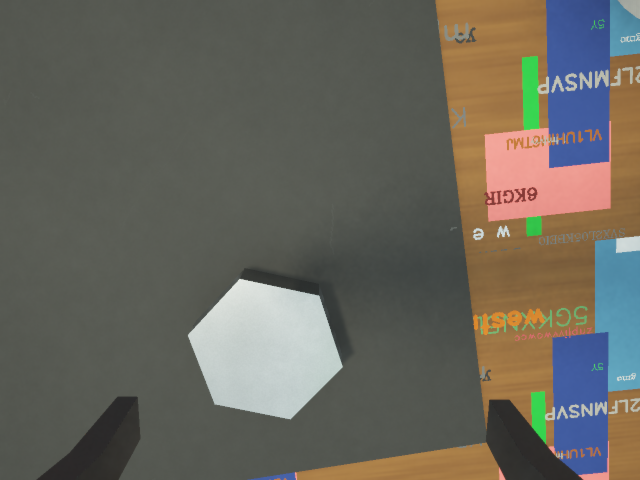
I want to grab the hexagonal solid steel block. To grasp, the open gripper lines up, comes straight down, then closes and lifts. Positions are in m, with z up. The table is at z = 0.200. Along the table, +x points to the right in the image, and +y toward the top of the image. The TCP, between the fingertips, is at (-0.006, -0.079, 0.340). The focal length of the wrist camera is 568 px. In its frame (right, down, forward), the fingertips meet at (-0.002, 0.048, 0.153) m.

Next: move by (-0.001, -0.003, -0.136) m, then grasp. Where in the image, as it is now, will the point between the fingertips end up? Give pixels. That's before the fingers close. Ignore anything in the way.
(312, 280)

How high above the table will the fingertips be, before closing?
0.003 m

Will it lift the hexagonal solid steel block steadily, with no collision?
No.
